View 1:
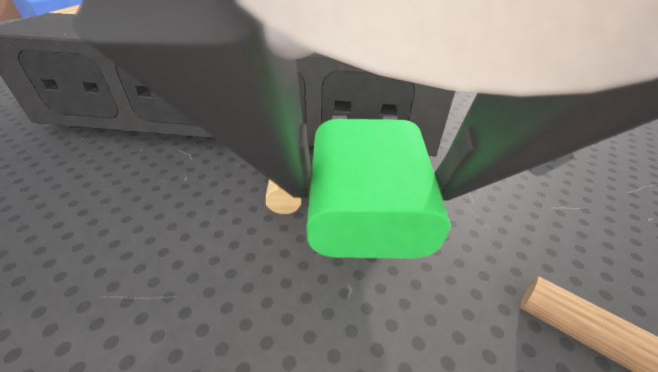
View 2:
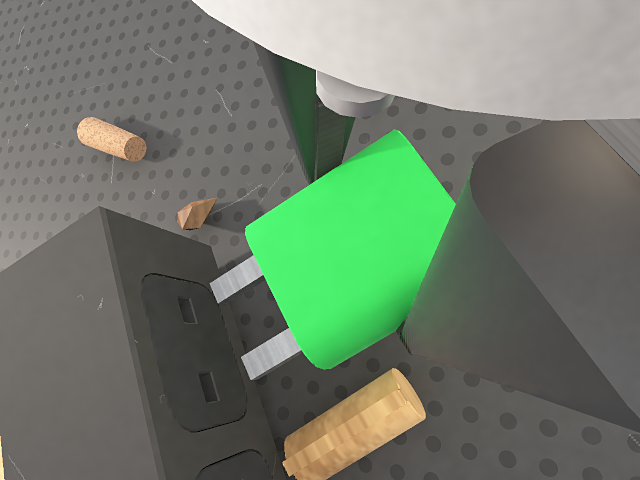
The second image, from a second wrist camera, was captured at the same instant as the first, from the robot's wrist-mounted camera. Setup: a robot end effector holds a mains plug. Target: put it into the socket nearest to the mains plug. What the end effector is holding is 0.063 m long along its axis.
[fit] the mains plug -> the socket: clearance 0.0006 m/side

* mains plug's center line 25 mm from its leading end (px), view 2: x=310, y=282
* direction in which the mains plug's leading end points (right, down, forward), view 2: [-0.84, 0.53, 0.14]
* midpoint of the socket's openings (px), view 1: x=365, y=108
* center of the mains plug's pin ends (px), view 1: x=364, y=119
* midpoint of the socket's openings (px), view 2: x=197, y=347
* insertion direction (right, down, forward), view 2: [-0.85, 0.47, 0.25]
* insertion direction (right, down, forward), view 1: [0.11, -0.63, 0.77]
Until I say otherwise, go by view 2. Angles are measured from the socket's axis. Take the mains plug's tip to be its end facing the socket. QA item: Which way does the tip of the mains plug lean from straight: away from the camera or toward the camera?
The tip leans 6° toward the camera.
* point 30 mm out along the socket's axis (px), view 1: x=363, y=142
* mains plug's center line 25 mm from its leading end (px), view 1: x=368, y=155
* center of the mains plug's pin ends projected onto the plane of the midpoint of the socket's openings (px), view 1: x=365, y=108
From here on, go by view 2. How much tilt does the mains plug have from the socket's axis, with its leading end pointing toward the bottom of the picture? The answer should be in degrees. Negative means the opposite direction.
4
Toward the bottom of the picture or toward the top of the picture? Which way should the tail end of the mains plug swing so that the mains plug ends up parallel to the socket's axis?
down
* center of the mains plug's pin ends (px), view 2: x=231, y=330
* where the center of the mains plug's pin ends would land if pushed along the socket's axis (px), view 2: x=198, y=348
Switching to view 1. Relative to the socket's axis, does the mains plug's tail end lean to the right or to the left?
right
